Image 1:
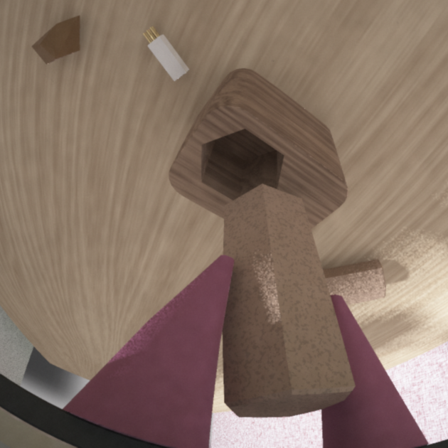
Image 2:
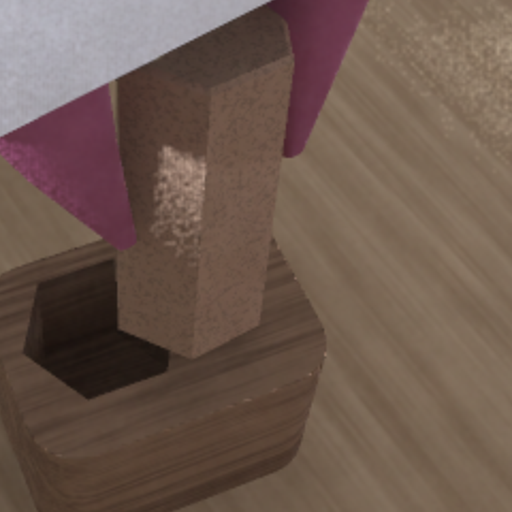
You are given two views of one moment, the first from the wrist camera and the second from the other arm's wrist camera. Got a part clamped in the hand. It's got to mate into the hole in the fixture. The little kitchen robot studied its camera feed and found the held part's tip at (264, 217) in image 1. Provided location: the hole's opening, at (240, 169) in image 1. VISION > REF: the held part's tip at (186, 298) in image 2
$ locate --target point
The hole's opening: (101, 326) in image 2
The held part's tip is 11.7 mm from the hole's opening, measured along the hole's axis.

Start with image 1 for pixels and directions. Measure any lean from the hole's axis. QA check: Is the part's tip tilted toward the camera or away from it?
The tip is tilted 4.9° away from the camera.

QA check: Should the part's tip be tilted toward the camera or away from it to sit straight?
The tip should be tilted 4.9° toward the camera.

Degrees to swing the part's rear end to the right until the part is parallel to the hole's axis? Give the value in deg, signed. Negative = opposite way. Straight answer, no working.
-6.3

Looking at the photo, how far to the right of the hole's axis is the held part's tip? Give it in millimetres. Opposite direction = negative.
+12.3

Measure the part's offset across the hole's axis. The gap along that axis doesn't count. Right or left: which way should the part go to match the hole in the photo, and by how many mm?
Left, 12.3 mm

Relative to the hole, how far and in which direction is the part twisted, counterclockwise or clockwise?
It's twisted 10.2° counterclockwise.

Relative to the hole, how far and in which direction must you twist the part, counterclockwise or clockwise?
Twist it 10.2° clockwise.

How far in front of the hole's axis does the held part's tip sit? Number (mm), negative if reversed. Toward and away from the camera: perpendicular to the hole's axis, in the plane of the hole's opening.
-15.5

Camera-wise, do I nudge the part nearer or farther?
nearer

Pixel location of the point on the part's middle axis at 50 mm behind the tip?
(278, 321)

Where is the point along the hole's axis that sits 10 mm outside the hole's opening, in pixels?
(238, 183)

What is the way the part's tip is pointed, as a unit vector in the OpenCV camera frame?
[-0.12, -0.55, 0.83]

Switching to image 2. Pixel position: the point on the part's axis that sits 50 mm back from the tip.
(196, 139)

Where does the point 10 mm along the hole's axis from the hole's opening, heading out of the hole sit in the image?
(100, 304)

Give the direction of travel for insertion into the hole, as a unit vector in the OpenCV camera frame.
[-0.04, 0.54, 0.84]

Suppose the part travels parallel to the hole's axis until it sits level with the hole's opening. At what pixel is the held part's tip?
(184, 324)

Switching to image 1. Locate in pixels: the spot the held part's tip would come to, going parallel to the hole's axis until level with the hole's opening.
(265, 199)

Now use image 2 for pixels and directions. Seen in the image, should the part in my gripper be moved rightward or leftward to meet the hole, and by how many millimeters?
Leftward, 19.7 mm

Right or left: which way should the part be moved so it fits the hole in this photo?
left

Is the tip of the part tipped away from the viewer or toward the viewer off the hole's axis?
Toward
